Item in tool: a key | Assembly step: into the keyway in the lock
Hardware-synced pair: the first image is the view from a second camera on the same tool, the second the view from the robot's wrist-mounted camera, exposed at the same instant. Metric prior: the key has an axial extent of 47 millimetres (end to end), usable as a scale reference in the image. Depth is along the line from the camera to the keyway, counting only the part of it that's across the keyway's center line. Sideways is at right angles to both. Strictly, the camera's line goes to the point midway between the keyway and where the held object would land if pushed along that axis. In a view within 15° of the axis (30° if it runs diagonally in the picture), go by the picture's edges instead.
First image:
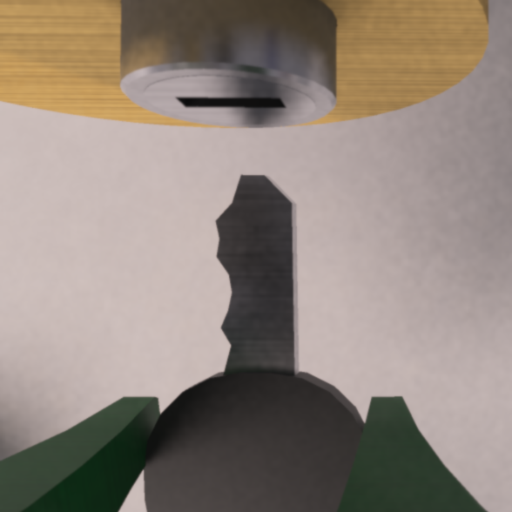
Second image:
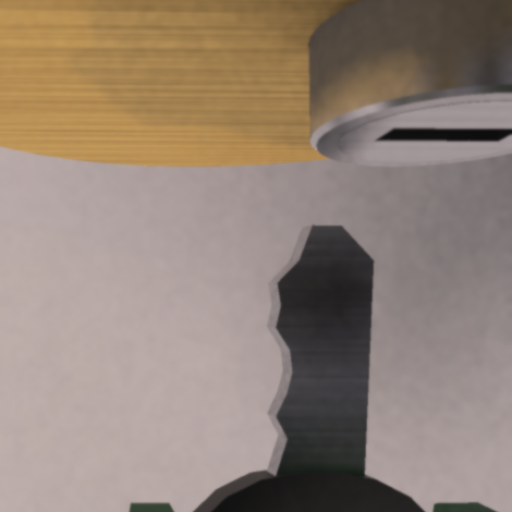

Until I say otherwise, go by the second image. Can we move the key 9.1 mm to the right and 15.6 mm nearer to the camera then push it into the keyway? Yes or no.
No. Swing the key's tail end 3.1° to the right and 6.9° nearer to the camera, pivoting on its leading end. Then make that move, and slide it straight in.
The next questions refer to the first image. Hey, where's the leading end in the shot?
(255, 175)
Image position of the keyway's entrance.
(231, 102)
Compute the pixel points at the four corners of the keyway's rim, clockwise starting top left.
(174, 96), (280, 97), (286, 107), (185, 106)
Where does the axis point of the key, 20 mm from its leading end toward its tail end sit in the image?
(259, 356)
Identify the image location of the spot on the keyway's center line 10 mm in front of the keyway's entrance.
(230, 216)
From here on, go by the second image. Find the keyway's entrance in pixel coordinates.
(447, 134)
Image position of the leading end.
(321, 226)
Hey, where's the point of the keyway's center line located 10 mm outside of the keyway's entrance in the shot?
(449, 277)
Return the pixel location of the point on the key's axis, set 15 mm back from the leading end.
(315, 396)
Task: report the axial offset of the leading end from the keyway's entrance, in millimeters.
2.8 mm
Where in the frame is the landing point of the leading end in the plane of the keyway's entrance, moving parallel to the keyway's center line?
(321, 194)
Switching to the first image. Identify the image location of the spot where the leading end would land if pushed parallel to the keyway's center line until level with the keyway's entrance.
(255, 149)
